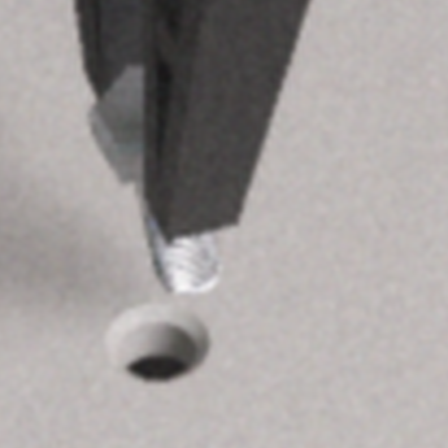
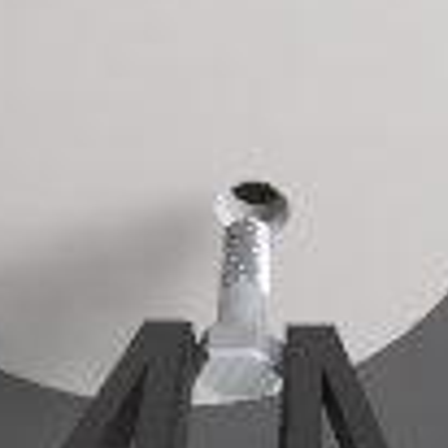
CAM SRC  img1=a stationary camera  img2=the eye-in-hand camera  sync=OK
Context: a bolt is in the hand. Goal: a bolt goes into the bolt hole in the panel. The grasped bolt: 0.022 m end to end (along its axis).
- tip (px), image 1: (189, 271)
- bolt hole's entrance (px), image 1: (157, 342)
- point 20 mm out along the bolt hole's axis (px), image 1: (160, 186)
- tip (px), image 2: (247, 232)
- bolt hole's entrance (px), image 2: (252, 209)
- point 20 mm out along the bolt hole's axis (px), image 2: (242, 311)
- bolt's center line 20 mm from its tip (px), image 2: (238, 364)
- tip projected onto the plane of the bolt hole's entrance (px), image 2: (252, 192)
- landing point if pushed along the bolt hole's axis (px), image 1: (187, 335)

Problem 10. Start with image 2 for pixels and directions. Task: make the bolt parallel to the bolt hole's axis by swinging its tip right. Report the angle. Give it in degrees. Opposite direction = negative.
2

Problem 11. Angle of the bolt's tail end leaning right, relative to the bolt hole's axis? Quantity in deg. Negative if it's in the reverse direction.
2

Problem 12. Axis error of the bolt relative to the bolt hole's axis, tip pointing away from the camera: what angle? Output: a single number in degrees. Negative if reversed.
-10

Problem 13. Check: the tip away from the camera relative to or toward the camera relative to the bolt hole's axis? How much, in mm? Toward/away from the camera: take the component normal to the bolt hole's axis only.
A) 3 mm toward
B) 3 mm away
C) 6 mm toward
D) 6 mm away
A

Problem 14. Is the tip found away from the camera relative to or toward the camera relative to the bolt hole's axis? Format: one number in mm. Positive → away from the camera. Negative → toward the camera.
-3

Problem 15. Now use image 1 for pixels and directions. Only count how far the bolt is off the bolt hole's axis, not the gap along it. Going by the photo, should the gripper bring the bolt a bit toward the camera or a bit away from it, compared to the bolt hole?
A bit toward the camera, 1 mm.

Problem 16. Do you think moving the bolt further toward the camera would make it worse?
No

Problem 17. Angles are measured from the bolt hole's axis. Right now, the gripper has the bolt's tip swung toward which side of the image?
Right

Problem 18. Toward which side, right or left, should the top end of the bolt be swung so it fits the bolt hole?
right
